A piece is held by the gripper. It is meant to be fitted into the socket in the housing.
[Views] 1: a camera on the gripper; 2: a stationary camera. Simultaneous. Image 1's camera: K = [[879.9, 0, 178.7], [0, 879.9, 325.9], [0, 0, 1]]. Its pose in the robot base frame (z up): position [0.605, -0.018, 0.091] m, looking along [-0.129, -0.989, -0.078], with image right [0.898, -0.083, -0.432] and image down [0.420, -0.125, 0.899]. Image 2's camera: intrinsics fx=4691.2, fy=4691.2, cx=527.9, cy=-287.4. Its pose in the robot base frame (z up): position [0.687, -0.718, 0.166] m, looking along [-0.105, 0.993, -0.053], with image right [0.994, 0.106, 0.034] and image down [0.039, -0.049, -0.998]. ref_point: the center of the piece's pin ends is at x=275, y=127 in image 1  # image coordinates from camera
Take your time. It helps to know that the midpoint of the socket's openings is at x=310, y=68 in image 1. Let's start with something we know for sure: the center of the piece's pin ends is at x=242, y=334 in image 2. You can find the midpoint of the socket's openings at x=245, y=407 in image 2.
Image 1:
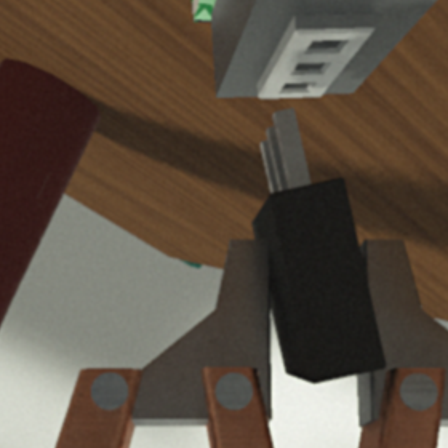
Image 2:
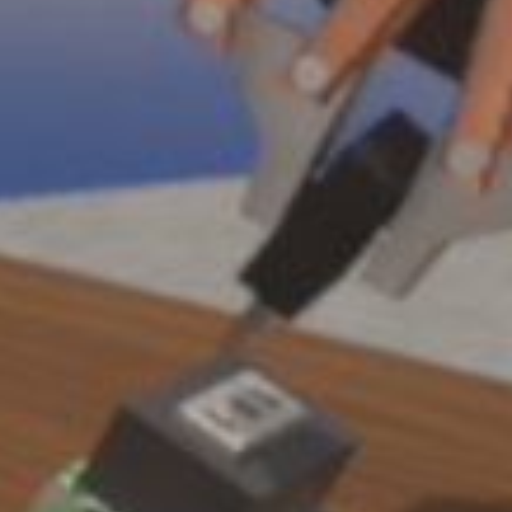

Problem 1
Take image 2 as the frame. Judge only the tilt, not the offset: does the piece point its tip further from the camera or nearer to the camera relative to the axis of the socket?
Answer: Further
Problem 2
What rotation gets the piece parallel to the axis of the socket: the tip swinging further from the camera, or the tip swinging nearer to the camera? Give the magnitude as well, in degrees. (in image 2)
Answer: Nearer, 3°
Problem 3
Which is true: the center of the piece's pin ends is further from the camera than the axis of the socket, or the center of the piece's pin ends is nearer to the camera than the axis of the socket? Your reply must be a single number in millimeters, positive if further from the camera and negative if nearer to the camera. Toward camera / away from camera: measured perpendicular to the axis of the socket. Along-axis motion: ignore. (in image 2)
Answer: 1.4
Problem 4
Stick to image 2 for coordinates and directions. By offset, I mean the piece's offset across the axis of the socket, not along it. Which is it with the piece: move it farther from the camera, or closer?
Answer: Move it closer to the camera, 1.4 mm.
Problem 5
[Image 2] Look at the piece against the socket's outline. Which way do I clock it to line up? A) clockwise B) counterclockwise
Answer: A
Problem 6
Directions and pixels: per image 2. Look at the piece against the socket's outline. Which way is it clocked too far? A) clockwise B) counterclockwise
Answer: B
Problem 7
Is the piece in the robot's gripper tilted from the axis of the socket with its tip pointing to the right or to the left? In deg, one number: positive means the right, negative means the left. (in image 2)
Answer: -9
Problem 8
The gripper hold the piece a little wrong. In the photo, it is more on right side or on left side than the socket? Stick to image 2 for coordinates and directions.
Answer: Left side
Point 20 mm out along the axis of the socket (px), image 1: x=320, y=219
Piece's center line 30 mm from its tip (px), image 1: x=326, y=351
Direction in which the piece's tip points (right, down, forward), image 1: [-0.22, -0.98, 0.01]
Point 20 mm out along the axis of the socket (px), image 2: x=321, y=278
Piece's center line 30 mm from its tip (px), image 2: x=385, y=164
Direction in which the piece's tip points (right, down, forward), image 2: [-0.62, 0.75, 0.24]
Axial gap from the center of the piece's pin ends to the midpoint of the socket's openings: 7.7 mm
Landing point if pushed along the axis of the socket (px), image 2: x=213, y=384
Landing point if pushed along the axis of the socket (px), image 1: x=271, y=69
